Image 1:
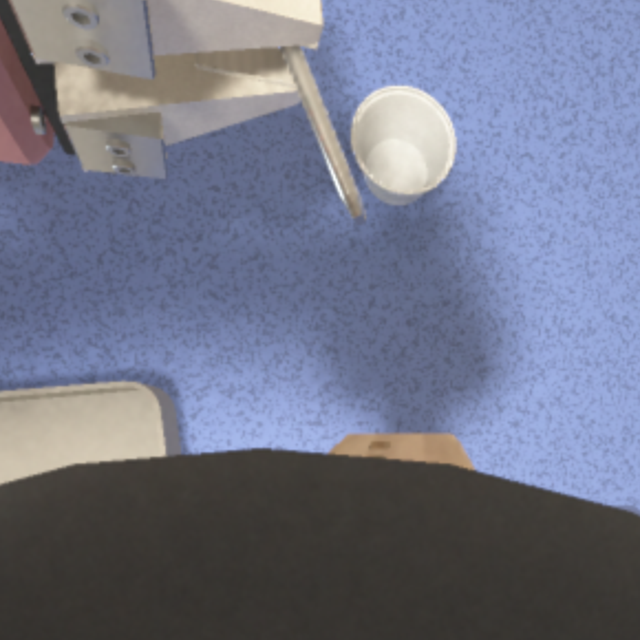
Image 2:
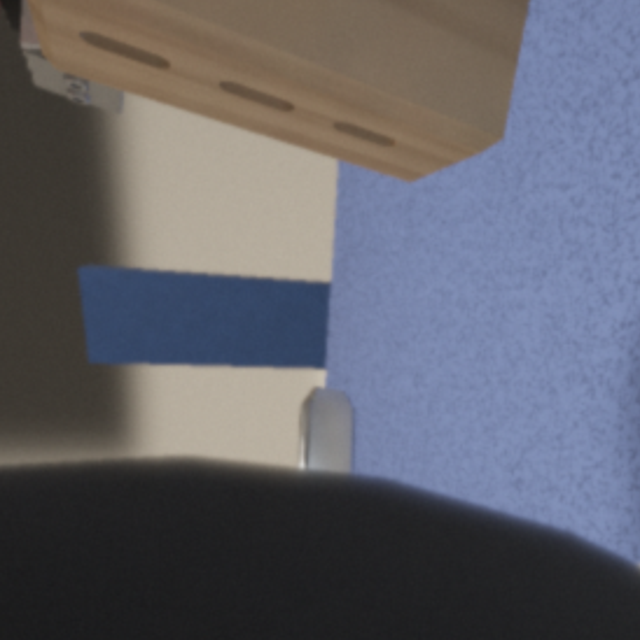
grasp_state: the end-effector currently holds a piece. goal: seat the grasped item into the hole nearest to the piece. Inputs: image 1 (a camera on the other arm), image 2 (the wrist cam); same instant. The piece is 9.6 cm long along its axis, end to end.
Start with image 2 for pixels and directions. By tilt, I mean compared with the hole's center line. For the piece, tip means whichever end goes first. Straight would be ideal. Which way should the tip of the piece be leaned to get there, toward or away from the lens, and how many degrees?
Toward the lens, 21.4°
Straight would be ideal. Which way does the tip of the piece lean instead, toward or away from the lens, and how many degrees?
Away from the lens, 21.4°
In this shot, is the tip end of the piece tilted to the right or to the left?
It's tilted to the left.
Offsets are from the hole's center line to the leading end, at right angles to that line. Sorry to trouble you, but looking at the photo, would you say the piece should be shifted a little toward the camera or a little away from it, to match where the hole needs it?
away
